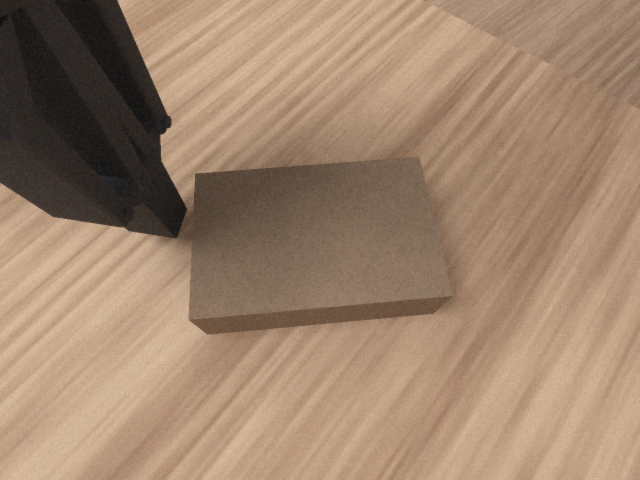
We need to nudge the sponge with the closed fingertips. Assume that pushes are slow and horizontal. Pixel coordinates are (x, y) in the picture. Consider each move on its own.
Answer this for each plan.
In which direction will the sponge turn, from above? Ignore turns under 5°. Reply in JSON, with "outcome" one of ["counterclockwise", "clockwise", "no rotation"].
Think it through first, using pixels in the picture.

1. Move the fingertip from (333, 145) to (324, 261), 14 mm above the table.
Center of mass: (315, 244)
Looking along the push, its line passes 5 mm left of the center of mass.
Pushing on the left turns it clockwise.
Answer: {"outcome": "clockwise"}

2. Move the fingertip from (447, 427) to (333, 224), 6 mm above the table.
Center of mass: (315, 244)
Looking along the push, its line passes 14 mm right of the center of mass.
Pushing on the right turns it counterclockwise.
Answer: {"outcome": "counterclockwise"}

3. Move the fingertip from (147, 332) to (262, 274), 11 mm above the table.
Center of mass: (315, 244)
The line of the push goes through the center of mass.
That leaves almost no lever to turn it.
Answer: {"outcome": "no rotation"}
